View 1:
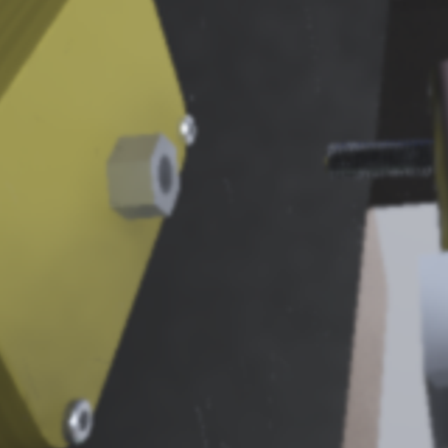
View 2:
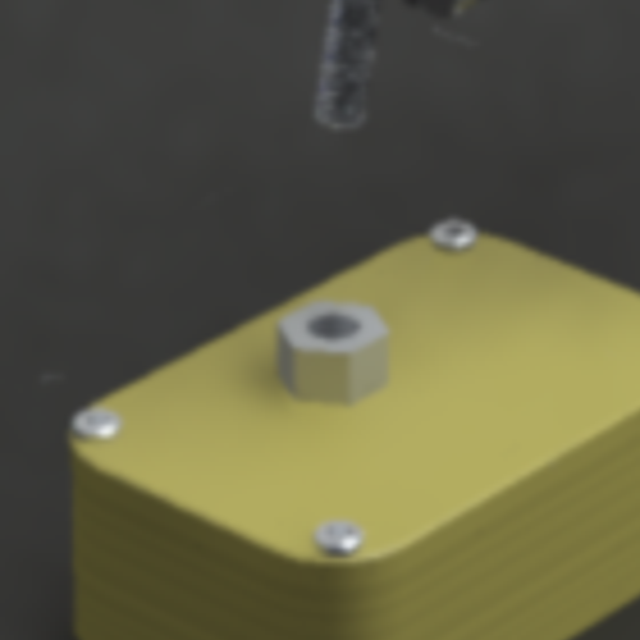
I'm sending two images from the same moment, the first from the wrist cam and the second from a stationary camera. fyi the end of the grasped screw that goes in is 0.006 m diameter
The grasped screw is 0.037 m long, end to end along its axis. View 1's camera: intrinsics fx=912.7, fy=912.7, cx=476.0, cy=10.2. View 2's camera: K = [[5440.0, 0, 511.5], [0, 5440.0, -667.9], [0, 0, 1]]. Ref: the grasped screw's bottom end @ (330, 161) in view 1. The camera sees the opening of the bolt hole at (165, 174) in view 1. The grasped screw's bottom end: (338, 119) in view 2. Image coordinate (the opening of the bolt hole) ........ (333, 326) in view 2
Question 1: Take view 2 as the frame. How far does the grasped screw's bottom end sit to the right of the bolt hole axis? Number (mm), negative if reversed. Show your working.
Tip at (338, 119), bolt hole at (333, 326)
Gap along the axis ≈ 28.2 mm
Pushed straight in, it lands at (339, 325)
Its miss has a component of 6.6 px to the right
Scale that way ≈ 8.08 px/mm
Offset = 6.6 / 8.08 = 0.8 mm
Answer: 0.8

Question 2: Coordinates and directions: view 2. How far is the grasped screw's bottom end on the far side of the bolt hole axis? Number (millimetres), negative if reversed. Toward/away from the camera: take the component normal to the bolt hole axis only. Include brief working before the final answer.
View 2: tip at (338, 119), bolt hole at (333, 326)
View 1: tip at (330, 161), bolt hole at (165, 174)
Let g be the gap along the axis, d the offset away from view 2's camera, and s the offset to the right in view 2
s ≈ 0.8 mm
In view 2 it looks 25.0 mm out along the axis: 0.88 g + 0.47 d = 25.0
In view 1 it looks 0.3 mm across the axis (down is positive): 0.99 d - 0.14 s = 0.3
Solving: g = 28.2 mm, d = 0.4 mm
Answer: 0.4
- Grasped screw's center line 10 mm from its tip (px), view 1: (388, 159)
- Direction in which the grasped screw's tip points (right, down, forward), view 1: [-0.98, 0.07, 0.16]
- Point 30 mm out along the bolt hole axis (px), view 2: (331, 106)
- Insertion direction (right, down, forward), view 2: [-0.01, 0.95, 0.31]
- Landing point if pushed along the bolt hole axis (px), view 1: (163, 176)

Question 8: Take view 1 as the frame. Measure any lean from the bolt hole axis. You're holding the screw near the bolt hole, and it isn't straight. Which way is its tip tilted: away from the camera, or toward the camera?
away
